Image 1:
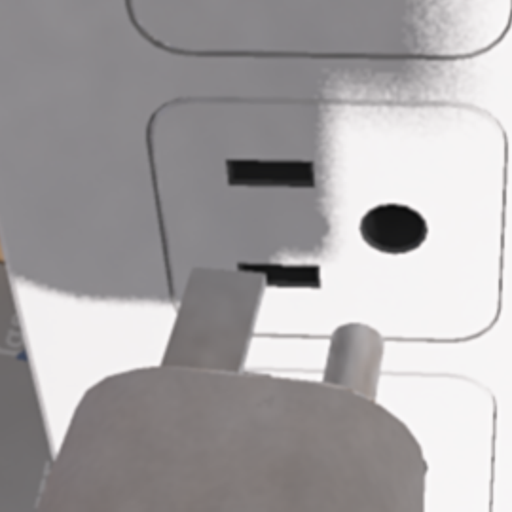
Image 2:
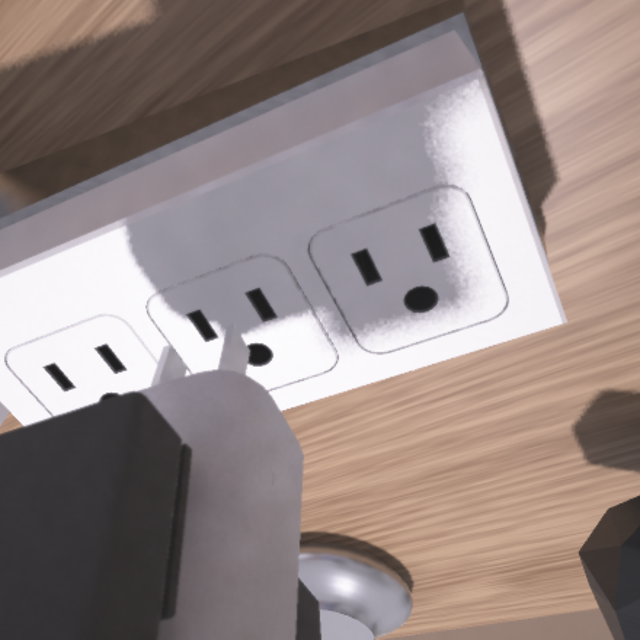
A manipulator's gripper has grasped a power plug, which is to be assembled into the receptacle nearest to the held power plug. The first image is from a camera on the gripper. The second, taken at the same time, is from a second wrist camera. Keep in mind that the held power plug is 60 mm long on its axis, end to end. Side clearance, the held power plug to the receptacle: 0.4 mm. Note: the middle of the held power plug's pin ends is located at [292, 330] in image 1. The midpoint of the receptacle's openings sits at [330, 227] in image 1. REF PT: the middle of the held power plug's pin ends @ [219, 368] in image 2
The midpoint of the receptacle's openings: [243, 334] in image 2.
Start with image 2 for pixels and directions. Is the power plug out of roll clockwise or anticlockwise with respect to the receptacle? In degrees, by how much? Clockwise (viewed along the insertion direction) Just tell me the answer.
clockwise, 1°
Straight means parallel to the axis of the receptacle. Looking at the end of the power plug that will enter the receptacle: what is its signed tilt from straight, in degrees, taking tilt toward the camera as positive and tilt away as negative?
-3°
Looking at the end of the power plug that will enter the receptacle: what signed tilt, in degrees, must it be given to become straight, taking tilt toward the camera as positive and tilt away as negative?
3°
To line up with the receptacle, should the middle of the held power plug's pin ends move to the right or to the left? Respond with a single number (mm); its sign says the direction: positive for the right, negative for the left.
3.8
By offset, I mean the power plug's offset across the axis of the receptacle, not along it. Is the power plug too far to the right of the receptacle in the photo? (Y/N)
N
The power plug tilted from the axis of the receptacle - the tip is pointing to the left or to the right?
right
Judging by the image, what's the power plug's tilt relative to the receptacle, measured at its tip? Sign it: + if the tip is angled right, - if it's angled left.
3°
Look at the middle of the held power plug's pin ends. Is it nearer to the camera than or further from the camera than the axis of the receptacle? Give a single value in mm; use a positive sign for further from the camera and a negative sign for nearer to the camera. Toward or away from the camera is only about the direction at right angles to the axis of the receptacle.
-0.6
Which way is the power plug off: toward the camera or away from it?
Toward the camera, 0.6 mm.
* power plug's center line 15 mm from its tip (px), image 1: [258, 472]
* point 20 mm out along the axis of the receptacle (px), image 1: [308, 395]
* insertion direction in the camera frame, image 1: [0.06, -0.58, 0.82]
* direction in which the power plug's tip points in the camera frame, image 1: [0.13, -0.59, 0.80]
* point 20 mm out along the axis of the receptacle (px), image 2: [235, 414]
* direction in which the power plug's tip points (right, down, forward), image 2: [0.09, -0.47, 0.88]
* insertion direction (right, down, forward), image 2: [0.04, -0.52, 0.85]
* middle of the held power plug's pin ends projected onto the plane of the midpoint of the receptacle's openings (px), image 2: [224, 329]
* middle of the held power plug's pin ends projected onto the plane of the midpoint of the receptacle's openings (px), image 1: [304, 249]
